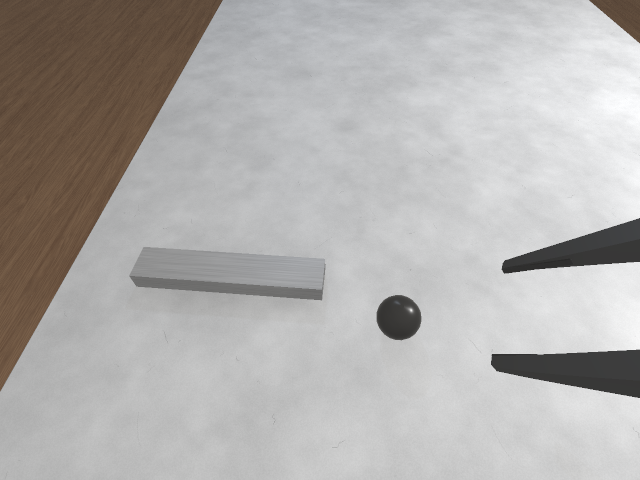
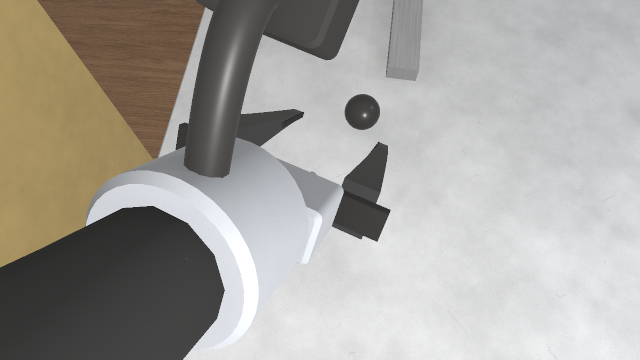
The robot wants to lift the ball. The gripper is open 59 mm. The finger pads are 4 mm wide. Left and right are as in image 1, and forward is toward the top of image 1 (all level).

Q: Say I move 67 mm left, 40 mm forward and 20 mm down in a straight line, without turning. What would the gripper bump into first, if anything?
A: Nothing
